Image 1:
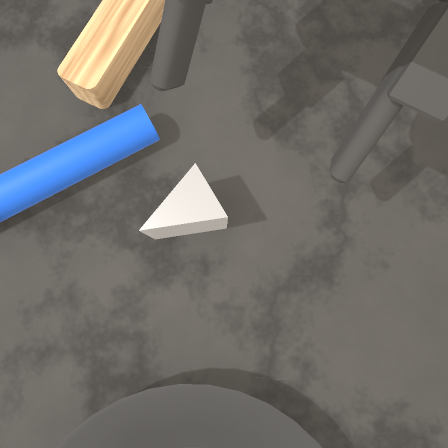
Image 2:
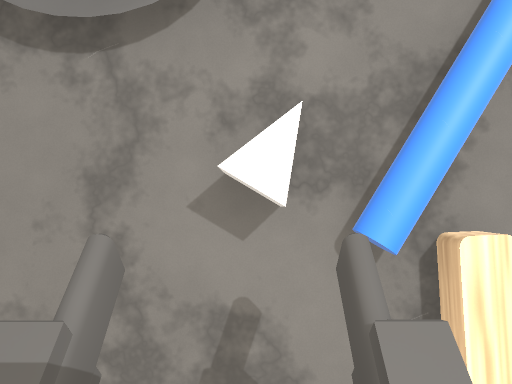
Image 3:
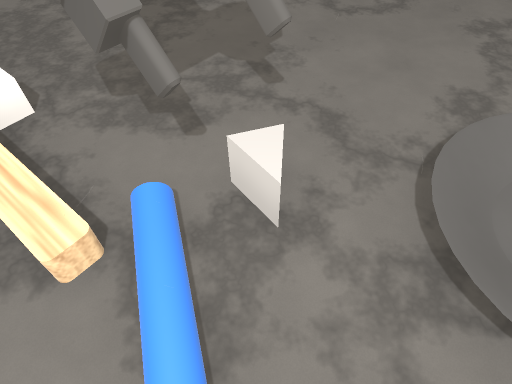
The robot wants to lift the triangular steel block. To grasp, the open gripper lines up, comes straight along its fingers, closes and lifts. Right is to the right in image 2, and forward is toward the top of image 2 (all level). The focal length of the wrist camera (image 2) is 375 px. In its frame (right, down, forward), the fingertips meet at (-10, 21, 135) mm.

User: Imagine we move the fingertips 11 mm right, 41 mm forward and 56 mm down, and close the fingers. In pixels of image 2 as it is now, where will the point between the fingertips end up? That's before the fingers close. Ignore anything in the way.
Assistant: (260, 158)

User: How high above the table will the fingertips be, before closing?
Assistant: 20 mm

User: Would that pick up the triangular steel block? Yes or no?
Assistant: Yes

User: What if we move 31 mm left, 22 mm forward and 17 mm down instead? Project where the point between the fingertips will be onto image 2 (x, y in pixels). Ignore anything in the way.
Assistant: (155, 190)

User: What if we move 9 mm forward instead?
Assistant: (229, 226)

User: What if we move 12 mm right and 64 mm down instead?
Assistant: (260, 236)

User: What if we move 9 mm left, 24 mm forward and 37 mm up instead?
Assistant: (183, 176)

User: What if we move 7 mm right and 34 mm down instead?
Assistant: (250, 242)
